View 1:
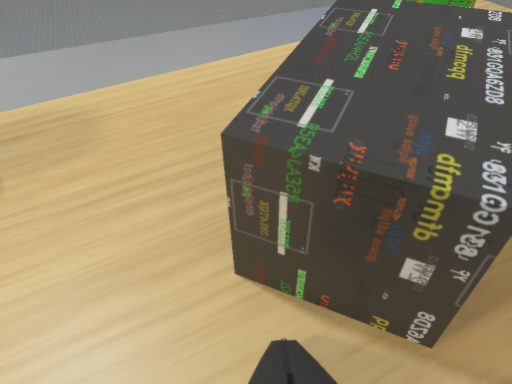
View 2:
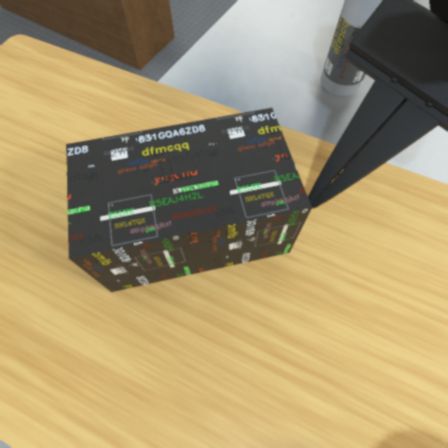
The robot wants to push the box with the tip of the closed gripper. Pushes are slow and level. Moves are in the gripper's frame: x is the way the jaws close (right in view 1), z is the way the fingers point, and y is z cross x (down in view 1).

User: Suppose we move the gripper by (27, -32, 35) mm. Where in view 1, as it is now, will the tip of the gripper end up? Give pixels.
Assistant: (330, 254)

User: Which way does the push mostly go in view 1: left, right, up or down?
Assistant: up

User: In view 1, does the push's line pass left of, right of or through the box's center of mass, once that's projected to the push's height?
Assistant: Through it

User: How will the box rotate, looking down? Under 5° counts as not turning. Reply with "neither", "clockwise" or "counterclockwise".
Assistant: neither

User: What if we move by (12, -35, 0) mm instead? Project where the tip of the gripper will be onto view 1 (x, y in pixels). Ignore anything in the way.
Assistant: (311, 265)

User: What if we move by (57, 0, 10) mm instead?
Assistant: (409, 335)

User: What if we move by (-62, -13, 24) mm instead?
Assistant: (150, 302)

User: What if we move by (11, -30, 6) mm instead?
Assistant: (305, 273)
